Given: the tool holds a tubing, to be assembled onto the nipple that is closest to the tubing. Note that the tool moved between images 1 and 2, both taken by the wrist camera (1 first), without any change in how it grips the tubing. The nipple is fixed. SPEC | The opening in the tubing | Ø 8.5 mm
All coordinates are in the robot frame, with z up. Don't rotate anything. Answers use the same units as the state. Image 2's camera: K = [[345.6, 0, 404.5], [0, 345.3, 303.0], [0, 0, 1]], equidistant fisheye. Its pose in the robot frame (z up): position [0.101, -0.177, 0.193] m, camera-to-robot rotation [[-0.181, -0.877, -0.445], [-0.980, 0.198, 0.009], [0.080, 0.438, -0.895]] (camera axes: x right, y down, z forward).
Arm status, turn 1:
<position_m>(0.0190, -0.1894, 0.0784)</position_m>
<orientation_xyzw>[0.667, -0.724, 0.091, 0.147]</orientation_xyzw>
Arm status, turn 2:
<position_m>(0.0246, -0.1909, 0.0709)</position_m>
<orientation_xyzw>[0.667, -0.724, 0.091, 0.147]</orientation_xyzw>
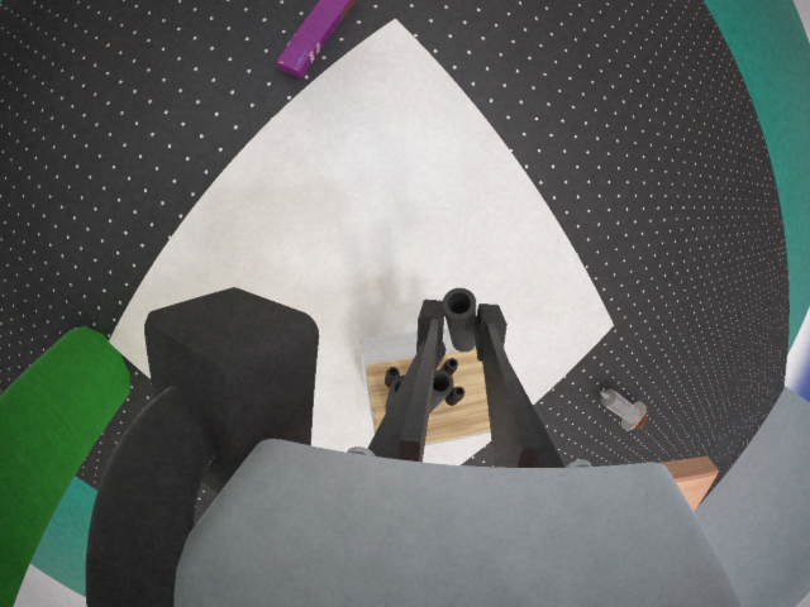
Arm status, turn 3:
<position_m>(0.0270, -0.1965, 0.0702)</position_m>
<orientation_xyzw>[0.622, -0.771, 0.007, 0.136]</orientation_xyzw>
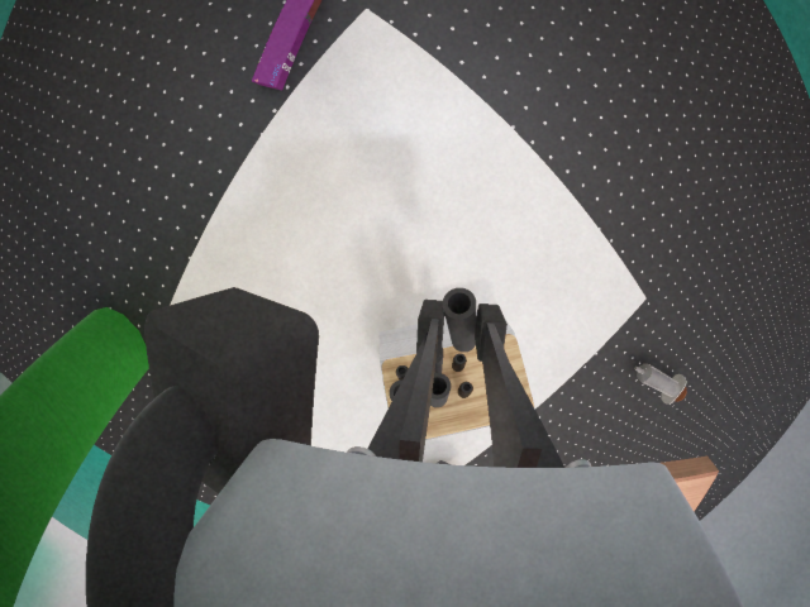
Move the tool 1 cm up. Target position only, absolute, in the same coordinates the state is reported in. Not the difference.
(0.0270, -0.1965, 0.0802)

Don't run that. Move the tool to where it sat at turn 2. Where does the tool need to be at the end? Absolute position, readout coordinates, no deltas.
(0.0246, -0.1909, 0.0709)

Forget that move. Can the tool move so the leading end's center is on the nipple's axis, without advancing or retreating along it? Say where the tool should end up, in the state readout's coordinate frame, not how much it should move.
(0.0247, -0.1954, 0.0728)
